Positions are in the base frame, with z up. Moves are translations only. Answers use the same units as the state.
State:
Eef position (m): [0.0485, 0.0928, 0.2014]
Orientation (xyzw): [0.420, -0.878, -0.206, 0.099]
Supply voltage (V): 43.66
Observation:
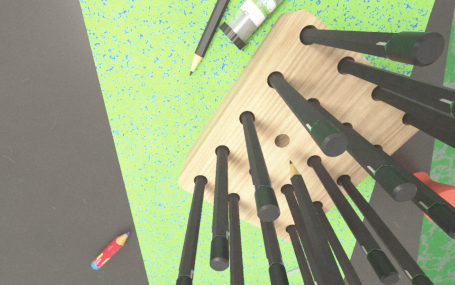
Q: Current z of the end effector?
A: 0.2014 m

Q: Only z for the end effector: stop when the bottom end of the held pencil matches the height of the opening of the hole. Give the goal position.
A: [0.0485, 0.0928, 0.1727]
